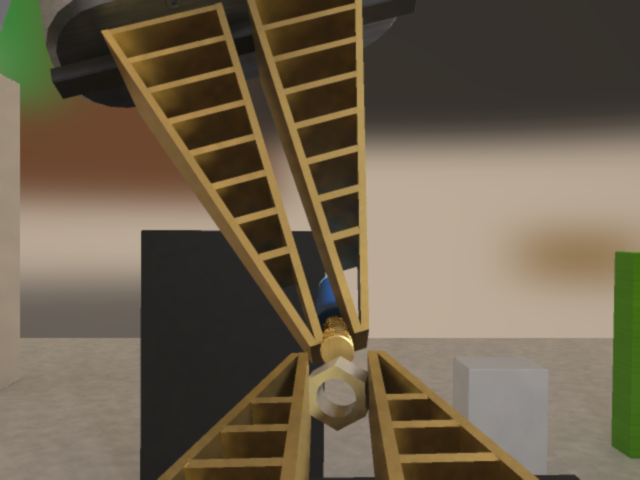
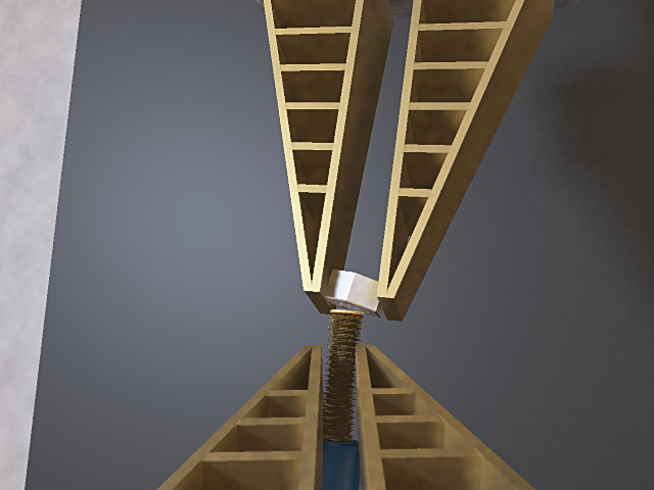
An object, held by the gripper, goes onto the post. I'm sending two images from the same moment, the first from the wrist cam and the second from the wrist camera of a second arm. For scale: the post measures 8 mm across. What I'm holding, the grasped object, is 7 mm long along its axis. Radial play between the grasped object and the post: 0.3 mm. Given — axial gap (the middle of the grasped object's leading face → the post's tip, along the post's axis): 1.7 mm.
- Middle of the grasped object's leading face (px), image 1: (341, 387)
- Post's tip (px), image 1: (337, 352)
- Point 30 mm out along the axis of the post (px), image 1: (339, 388)
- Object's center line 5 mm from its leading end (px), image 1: (337, 395)
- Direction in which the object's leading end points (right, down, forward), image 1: [0.22, -0.13, 0.97]
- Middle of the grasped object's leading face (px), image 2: (352, 307)
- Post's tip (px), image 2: (347, 311)
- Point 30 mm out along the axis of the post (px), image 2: (360, 182)
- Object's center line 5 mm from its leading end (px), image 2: (358, 287)
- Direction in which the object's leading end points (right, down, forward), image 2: [-0.32, 0.92, -0.20]
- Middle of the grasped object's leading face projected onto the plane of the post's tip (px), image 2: (351, 314)
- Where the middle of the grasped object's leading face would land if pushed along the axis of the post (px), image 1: (341, 385)
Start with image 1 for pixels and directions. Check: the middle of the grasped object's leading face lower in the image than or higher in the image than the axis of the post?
Lower
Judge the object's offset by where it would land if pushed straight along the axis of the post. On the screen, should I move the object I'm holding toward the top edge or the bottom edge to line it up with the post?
top
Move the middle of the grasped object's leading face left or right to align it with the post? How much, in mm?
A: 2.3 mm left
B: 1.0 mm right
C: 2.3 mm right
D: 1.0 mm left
D
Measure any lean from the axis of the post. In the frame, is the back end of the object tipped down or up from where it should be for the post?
down
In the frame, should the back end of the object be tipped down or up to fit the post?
up
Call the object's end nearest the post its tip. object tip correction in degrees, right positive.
-12
